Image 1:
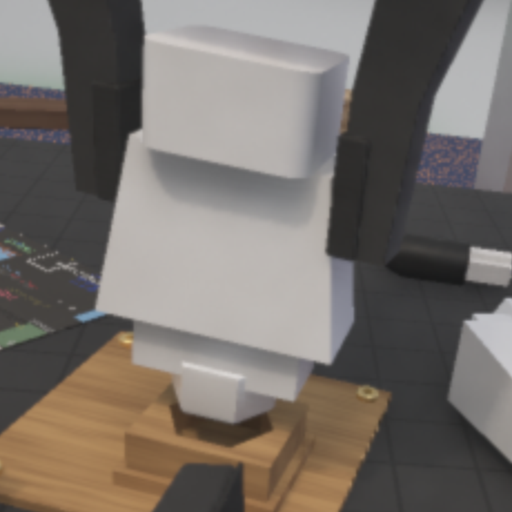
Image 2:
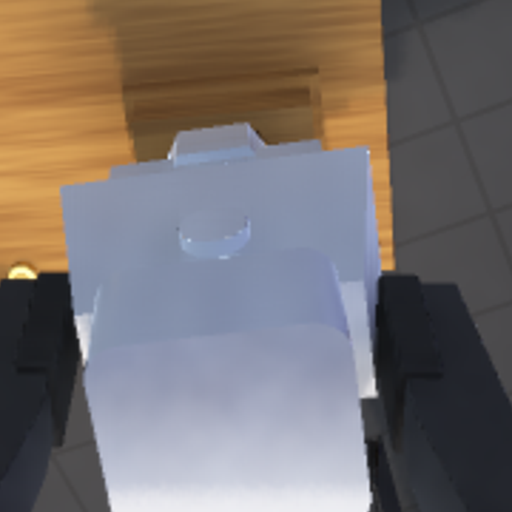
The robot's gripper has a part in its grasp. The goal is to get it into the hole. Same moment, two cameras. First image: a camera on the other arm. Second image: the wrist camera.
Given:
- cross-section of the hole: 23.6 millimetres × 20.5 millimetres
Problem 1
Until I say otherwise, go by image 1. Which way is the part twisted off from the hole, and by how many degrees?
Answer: Counterclockwise, 2°

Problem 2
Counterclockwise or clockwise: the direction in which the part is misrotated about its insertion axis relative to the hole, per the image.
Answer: counterclockwise

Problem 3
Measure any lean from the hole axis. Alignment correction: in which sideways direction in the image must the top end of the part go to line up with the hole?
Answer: Left

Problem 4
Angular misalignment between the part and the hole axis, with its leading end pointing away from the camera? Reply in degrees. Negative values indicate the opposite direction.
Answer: -1

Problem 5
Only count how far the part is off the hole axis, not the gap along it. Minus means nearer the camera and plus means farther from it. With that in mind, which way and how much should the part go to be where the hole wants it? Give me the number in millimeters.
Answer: -3.5 mm

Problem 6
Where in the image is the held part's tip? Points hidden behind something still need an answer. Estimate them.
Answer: (222, 397)

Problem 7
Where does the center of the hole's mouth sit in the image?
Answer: (221, 417)

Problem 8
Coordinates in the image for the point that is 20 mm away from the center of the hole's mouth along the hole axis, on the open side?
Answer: (225, 332)

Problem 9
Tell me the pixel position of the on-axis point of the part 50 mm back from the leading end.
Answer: (243, 159)

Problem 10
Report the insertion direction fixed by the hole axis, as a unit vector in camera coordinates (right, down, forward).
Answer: [-0.12, 0.83, 0.55]

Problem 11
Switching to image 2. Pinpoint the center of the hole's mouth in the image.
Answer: (228, 186)

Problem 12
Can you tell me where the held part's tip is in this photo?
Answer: (220, 177)

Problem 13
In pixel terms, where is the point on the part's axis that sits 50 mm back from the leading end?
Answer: (226, 345)

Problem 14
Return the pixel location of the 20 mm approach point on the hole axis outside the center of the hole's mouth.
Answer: (228, 245)

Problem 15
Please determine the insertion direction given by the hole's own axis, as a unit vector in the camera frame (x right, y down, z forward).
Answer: [0.04, -0.39, 0.92]

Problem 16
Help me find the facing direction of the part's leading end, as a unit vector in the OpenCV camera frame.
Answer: [0.02, -0.36, 0.93]

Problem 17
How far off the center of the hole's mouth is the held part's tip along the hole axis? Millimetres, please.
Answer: 3.0 mm

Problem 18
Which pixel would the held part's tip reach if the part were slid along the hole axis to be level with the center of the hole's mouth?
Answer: (220, 169)

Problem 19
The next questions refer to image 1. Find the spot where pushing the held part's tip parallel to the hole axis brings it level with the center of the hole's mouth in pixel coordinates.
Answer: (222, 409)
